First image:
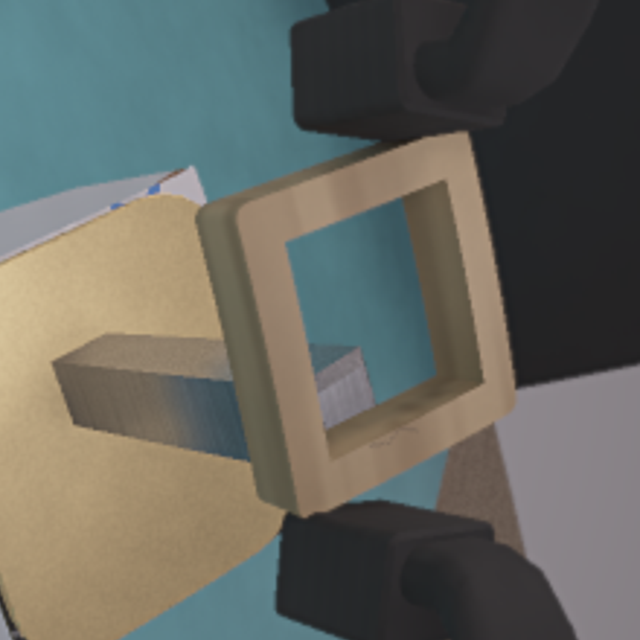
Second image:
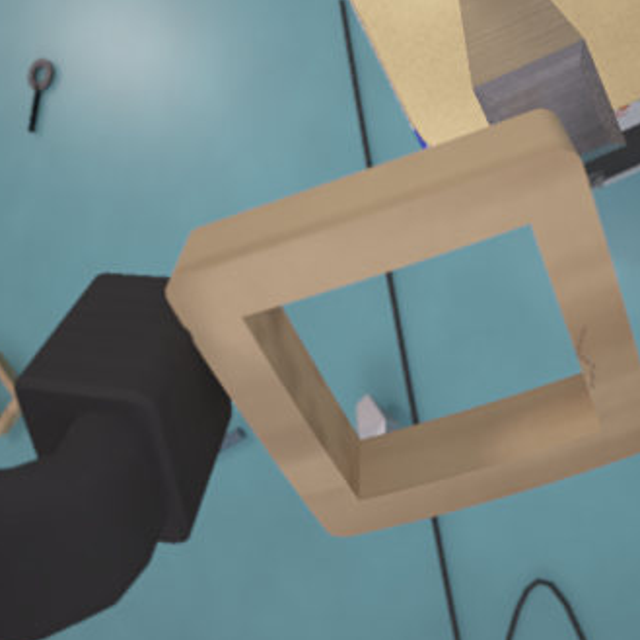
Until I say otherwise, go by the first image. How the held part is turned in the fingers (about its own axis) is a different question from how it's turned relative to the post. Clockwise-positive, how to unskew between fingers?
+20°

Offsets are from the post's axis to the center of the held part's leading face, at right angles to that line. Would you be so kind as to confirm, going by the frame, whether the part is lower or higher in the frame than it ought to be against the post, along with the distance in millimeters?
Higher, 9.8 mm

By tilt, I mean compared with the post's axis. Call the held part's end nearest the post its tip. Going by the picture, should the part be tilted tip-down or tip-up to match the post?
tip-down

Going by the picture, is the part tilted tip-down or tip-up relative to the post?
tip-up

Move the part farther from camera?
Yes

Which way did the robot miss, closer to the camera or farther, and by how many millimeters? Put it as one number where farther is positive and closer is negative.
-12.6 mm

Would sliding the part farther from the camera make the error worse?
No

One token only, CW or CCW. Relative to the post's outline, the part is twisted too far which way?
CW

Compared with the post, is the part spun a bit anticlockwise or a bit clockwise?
clockwise

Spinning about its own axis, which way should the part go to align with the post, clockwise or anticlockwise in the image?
It should go anticlockwise.

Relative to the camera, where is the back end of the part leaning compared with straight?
Toward the camera

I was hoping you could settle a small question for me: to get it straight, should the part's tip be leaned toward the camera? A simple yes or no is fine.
Yes
